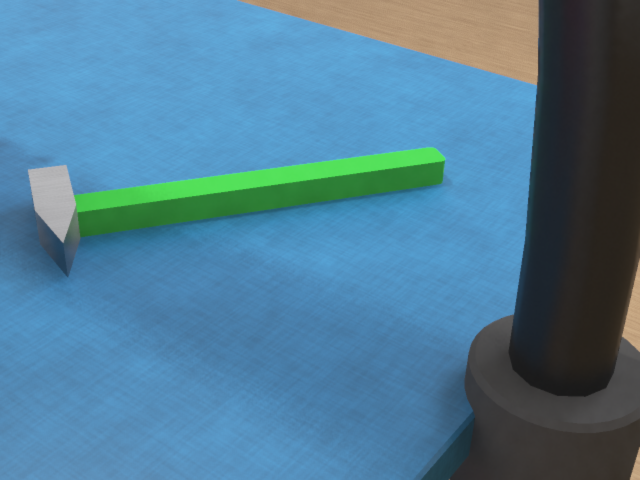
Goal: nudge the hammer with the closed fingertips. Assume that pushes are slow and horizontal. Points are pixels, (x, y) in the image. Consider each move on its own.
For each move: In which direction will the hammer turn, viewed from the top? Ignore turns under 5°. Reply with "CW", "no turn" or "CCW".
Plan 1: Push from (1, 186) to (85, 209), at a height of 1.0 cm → CW
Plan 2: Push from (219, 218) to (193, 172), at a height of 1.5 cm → CCW
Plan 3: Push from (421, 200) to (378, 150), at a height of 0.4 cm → CCW
